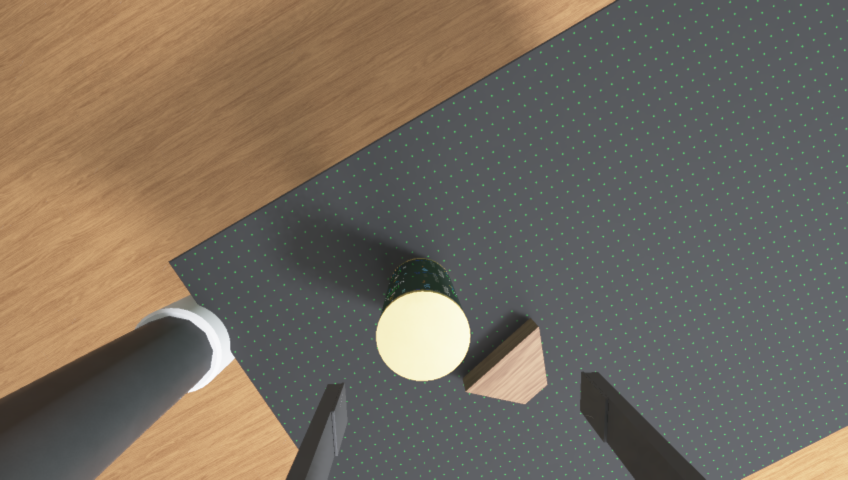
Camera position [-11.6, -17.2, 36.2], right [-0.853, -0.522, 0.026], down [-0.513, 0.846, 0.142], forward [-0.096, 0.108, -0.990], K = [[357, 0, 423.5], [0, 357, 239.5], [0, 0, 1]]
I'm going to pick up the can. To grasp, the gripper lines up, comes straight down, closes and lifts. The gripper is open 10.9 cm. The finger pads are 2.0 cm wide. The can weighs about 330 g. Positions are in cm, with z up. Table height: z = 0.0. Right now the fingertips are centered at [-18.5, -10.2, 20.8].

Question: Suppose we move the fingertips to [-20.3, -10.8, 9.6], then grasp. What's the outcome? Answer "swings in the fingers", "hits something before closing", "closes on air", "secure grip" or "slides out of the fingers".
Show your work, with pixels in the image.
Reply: Open fingertips: [396, 321] and [536, 315]
Their height above the table: 9.6 cm
Way in: a finger hits the can at [393, 347].
Answer: hits something before closing
